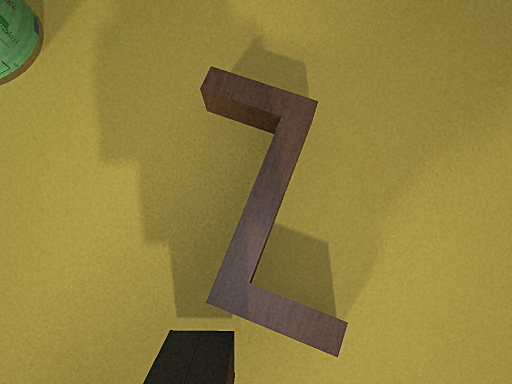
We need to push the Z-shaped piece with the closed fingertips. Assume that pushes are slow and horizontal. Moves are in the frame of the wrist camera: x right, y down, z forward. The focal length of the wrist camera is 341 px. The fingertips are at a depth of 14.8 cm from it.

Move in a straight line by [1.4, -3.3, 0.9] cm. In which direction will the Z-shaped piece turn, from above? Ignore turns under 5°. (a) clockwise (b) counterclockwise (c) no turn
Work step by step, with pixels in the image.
The push goes from [202, 353] to [235, 273].
In the image, it goes mostly up.
The center of mass is at [266, 200].
The push's line passes through the center of mass.
Pushing up, through the center of mass, slides it with almost no turn.
Answer: c
